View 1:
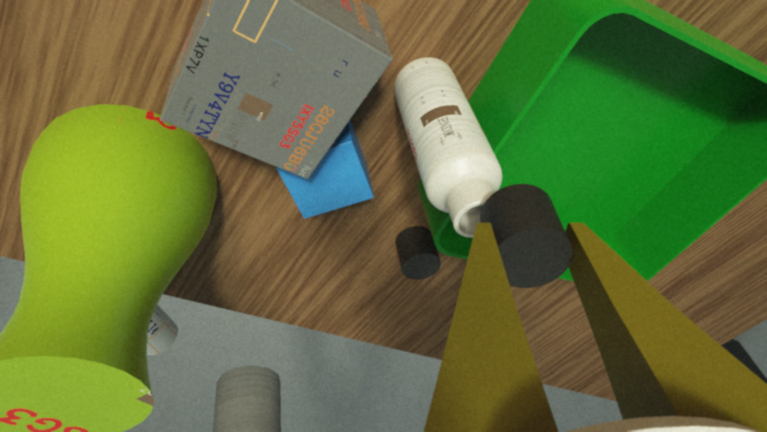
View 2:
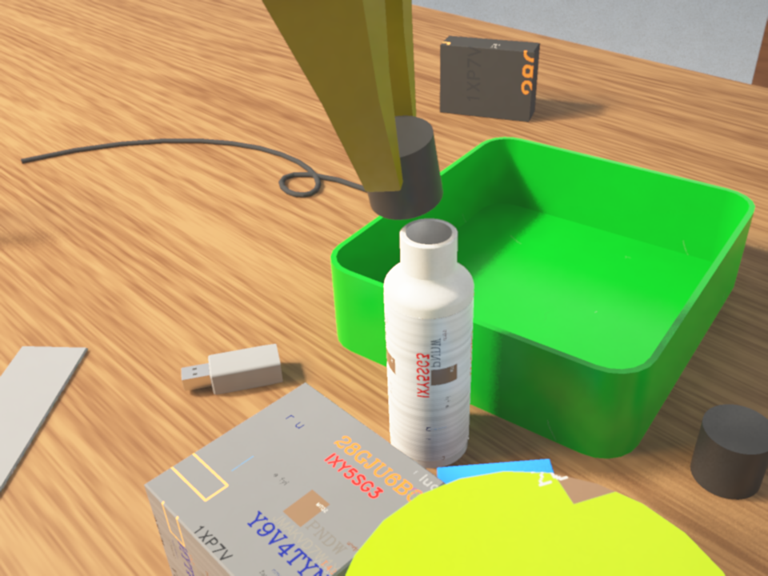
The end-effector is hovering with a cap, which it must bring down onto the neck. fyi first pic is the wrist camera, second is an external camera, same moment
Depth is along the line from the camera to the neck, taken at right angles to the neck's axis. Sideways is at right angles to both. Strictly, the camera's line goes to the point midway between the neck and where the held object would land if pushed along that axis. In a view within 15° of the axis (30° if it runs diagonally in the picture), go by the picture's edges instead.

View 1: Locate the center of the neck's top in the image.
x=479, y=220
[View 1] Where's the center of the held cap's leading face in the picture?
x=515, y=213
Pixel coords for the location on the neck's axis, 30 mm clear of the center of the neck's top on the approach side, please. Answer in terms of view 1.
x=505, y=285
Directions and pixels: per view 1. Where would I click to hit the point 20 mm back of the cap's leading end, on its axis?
x=529, y=252
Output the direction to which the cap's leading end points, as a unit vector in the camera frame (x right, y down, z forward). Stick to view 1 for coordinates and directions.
[0.00, -0.61, 0.79]
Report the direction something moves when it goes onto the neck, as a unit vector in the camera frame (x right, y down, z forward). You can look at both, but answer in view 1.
[-0.15, -0.69, 0.71]
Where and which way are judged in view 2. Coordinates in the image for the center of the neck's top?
x=428, y=232
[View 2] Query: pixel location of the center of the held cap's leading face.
x=406, y=197
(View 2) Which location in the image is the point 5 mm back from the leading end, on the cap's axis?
x=403, y=185
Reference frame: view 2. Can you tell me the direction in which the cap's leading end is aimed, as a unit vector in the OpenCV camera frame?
[0.18, 0.73, 0.66]
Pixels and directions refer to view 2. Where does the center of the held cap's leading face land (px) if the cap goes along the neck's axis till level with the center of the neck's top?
x=406, y=215
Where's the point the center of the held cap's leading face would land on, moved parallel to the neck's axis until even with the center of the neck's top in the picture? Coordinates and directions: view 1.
x=509, y=199
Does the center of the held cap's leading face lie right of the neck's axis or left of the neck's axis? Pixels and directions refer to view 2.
left
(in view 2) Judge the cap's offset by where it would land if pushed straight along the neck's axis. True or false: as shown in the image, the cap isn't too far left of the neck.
False
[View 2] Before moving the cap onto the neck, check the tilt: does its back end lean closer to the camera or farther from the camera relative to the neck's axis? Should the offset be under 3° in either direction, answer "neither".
closer
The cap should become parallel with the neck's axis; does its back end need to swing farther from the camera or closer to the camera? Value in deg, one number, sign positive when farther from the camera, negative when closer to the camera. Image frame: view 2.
8
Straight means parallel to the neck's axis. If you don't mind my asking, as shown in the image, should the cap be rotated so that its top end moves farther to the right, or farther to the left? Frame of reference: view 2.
Its top end should move 8° farther to the right.
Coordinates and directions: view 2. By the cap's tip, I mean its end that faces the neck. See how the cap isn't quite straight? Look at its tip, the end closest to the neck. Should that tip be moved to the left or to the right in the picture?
Left
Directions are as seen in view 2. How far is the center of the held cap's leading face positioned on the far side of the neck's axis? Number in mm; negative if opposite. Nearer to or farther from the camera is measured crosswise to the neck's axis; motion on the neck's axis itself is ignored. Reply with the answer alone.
11.1
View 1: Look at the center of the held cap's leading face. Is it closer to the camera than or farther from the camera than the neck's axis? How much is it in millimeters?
closer, 3.9 mm
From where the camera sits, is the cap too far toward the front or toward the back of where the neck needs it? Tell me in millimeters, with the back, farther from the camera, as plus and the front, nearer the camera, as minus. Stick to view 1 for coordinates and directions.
-3.9 mm
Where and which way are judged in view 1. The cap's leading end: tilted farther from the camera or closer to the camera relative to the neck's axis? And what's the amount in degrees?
farther, 10°
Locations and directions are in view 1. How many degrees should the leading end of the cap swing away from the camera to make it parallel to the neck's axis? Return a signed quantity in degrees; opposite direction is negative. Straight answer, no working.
-10
